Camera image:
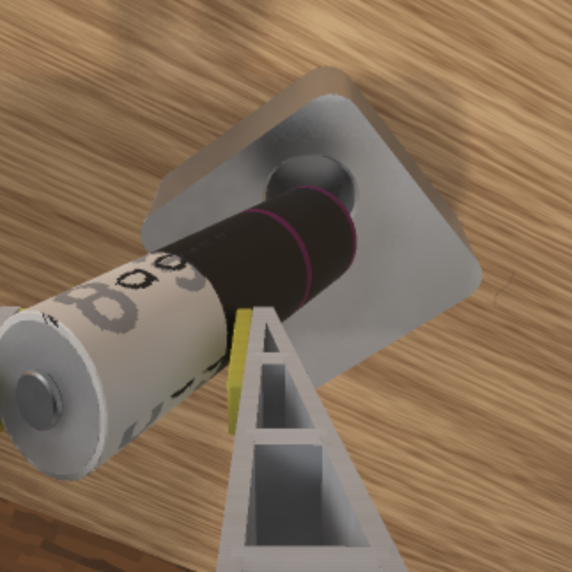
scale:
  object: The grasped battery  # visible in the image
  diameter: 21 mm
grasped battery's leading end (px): [312, 233]
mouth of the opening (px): [310, 198]
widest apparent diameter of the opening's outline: 90 px
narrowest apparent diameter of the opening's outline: 80 px
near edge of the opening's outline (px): [308, 157]
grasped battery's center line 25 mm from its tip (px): [248, 273]
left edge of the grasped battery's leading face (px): [271, 228]
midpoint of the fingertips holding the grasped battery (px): [138, 331]
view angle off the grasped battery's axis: 33°
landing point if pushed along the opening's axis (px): [311, 197]
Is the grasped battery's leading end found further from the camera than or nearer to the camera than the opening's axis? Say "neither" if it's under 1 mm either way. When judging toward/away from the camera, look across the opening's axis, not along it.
neither
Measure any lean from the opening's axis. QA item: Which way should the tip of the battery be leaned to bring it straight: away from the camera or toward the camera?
The tip should be leaned 14° toward the camera.
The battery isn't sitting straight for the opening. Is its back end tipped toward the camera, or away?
Toward
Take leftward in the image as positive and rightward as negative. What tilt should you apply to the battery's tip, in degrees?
29°
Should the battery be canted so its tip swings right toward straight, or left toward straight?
Left
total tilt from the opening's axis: 32°
